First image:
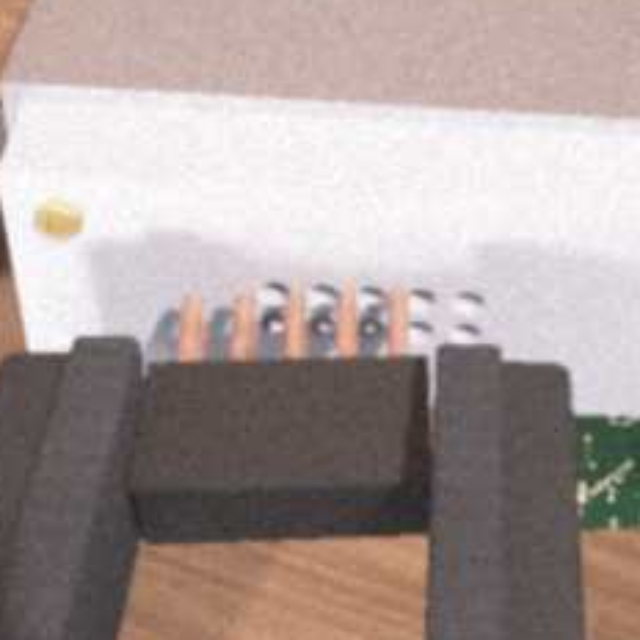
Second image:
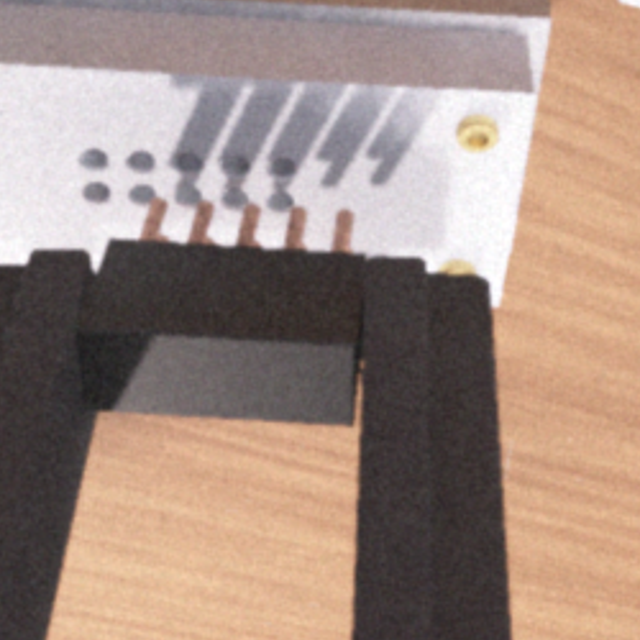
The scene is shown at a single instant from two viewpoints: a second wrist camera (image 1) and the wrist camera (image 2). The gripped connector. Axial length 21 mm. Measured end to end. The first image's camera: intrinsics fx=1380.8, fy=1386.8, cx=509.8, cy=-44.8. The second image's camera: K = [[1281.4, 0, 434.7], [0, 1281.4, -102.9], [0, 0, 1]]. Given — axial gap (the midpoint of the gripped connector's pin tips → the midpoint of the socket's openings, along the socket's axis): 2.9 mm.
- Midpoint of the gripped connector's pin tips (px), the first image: [297, 310]
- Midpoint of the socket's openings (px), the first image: [370, 314]
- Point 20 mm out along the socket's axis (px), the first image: [355, 485]
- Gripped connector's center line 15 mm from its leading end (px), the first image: [289, 449]
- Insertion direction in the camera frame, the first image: [-0.01, -0.59, 0.80]
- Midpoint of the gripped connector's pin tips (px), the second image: [252, 228]
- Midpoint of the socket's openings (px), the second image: [189, 181]
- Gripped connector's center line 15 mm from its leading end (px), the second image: [228, 330]
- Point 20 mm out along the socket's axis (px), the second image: [159, 332]
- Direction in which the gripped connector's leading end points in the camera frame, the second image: [0.03, -0.45, 0.89]
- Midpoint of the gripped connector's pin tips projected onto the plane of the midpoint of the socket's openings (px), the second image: [255, 208]
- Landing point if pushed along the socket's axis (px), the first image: [300, 287]
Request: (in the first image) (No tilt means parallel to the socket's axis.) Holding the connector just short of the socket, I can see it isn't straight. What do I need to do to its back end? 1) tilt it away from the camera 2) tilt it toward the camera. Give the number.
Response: 2
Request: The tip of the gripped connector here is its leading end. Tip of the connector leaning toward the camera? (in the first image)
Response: Yes
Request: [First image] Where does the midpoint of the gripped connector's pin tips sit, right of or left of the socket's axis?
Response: Left
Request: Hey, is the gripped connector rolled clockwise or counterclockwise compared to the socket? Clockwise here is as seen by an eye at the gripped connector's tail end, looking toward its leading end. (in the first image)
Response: Counterclockwise
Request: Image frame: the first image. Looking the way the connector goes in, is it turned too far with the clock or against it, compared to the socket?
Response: Against it
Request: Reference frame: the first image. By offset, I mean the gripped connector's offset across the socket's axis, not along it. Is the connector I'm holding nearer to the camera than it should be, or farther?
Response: It's nearer than it should be.
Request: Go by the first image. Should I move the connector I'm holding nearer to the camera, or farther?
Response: I should move it farther.
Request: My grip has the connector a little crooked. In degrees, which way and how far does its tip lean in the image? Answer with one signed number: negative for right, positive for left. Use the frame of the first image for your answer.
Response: 4°
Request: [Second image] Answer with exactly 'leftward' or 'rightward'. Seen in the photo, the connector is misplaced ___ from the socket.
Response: rightward
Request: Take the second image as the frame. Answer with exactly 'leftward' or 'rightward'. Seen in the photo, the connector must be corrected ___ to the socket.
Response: leftward
